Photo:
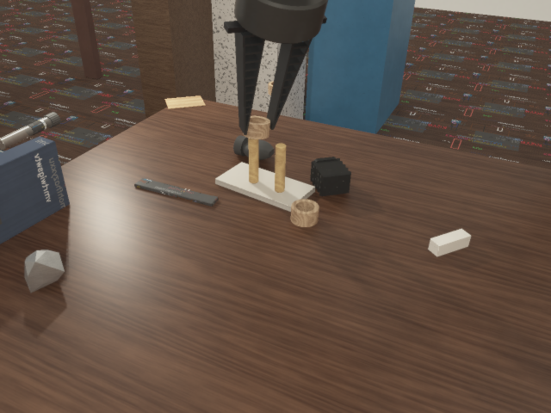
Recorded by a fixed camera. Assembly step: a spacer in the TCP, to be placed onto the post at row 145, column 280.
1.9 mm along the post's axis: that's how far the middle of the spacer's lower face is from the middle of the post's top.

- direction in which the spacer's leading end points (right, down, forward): [-0.09, 0.87, 0.48]
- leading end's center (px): (255, 134)
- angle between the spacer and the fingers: 22.3°

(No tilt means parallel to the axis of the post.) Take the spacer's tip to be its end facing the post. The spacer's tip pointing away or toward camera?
toward

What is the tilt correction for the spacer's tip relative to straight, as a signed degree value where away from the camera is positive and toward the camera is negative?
+4.1°

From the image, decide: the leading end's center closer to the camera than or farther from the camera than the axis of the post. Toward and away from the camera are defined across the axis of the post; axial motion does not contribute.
farther
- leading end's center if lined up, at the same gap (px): (280, 143)
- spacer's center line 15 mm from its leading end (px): (257, 121)
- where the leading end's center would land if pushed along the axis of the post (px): (255, 136)
